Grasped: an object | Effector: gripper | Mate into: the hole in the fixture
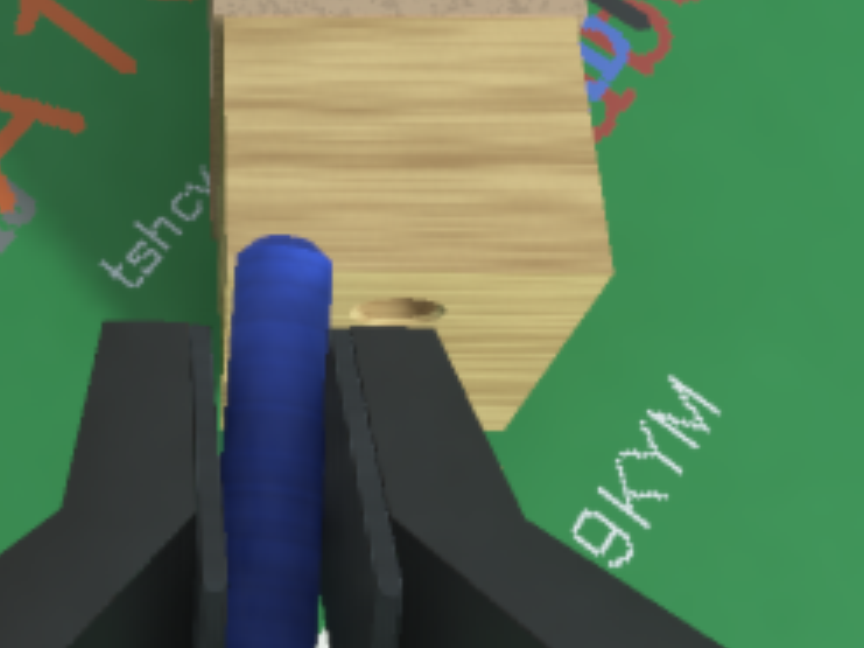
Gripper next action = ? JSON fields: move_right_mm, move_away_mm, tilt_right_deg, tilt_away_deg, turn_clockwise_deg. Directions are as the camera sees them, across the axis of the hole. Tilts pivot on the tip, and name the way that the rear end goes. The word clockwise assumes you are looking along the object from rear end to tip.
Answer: {"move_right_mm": 8.8, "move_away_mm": 25.9, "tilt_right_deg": 5, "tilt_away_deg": 1, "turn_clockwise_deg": 0}
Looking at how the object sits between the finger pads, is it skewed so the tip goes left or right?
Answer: right
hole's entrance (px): (397, 312)
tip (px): (285, 245)
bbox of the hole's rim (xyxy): [355, 299, 440, 324]
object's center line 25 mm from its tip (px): (264, 609)
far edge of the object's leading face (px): (286, 256)
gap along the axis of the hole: 2 mm
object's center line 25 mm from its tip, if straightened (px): (298, 611)
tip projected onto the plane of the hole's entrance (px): (284, 214)
